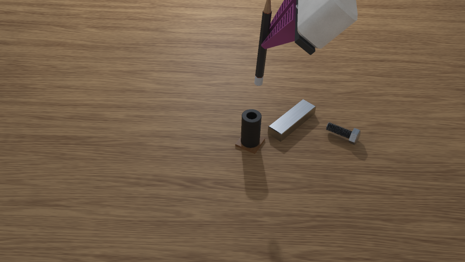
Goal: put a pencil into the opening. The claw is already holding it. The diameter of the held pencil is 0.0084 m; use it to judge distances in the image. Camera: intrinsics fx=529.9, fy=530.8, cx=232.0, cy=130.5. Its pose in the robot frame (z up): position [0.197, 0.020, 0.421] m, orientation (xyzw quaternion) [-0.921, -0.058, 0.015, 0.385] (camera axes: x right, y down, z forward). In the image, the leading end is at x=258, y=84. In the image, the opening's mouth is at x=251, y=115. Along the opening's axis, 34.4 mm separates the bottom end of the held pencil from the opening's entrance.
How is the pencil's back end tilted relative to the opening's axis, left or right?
right
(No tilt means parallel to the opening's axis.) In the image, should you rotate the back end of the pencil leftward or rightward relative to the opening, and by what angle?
Leftward, 2.6°
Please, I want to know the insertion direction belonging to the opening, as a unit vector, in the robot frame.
[0.00, 0.00, -1.00]
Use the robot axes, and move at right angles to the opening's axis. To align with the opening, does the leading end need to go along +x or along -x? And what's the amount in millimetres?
4.3 mm -x
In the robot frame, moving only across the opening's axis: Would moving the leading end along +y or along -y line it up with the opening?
-y
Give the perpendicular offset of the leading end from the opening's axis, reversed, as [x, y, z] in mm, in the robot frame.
[-4.3, -10.8, 0.0]
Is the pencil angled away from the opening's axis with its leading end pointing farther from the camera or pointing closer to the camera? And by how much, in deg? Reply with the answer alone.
2.0° closer
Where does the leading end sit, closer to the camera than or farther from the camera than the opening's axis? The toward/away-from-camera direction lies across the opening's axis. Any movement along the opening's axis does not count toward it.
farther
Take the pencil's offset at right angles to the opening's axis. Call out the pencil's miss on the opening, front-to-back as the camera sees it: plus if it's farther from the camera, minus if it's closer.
+10.6 mm
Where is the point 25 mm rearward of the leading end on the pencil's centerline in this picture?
x=260, y=63
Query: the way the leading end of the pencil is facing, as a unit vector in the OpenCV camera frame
[-0.06, 0.73, 0.68]
